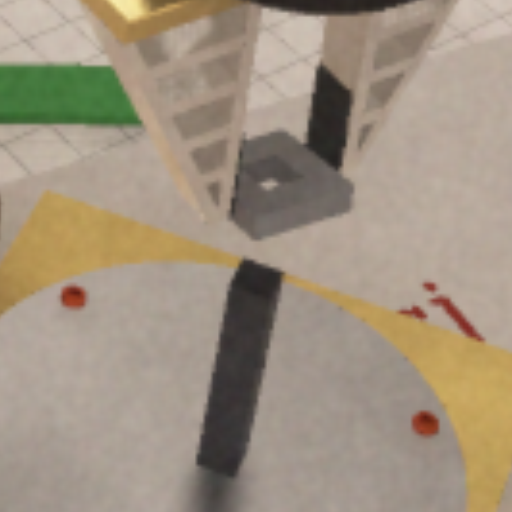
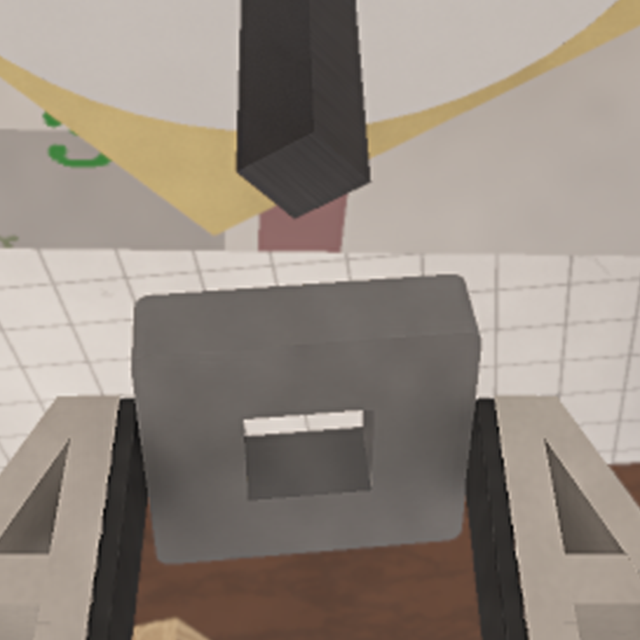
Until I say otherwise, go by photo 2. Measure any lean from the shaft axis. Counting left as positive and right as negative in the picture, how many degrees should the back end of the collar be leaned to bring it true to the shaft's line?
4°
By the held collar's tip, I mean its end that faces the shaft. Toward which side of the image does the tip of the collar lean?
Left
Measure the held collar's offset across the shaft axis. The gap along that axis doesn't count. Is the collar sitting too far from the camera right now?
No
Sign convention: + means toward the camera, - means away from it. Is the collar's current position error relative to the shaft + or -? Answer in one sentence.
The error is +.
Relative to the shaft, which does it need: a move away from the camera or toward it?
away
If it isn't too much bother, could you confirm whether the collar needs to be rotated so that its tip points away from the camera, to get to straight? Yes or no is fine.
No
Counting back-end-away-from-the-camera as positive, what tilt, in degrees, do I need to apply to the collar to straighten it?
10 degrees
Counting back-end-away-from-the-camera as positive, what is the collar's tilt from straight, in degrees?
-10 degrees
